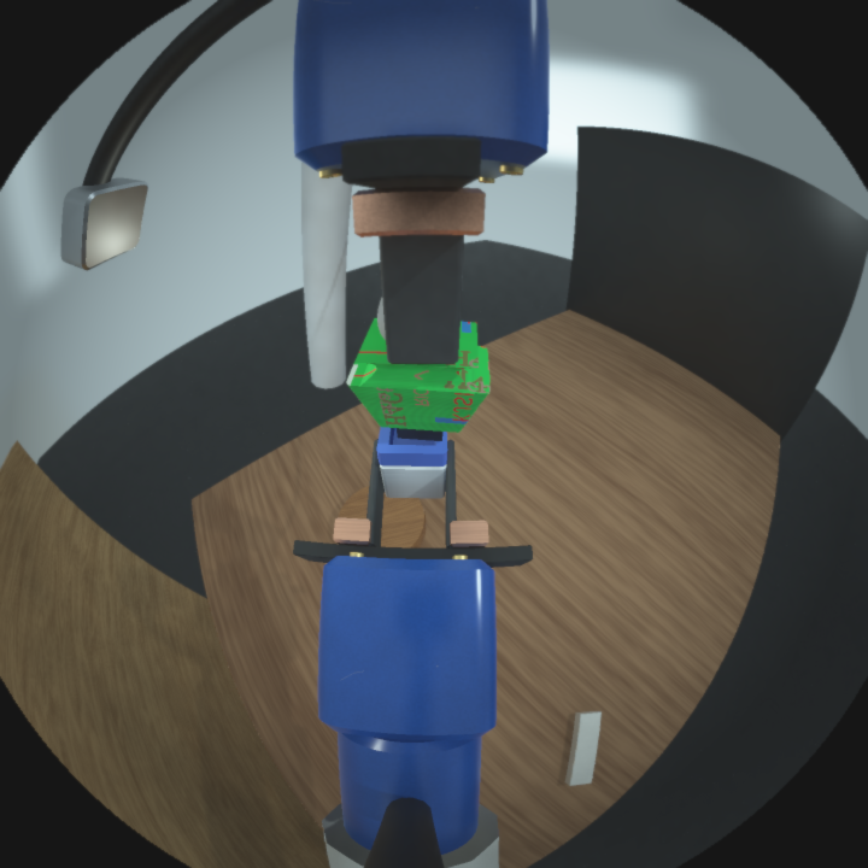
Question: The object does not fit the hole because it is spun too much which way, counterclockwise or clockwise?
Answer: clockwise
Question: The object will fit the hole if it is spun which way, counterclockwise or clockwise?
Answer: counterclockwise
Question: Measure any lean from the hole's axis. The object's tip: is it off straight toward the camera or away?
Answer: Away, by 7°.
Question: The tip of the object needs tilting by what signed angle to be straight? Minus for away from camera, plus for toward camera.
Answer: +7°
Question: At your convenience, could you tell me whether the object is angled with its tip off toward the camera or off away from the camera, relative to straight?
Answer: Away
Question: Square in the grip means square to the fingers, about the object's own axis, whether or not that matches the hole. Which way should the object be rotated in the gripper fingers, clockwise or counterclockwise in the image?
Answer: Counterclockwise
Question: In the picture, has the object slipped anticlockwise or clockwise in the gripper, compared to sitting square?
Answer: clockwise
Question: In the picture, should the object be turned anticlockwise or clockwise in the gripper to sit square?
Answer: anticlockwise
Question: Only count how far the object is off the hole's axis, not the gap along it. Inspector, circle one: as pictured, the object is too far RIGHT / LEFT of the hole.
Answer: Right
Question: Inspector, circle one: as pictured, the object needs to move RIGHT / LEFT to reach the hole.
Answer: Left
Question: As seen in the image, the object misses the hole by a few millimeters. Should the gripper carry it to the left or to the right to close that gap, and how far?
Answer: To the left, 3.6 mm
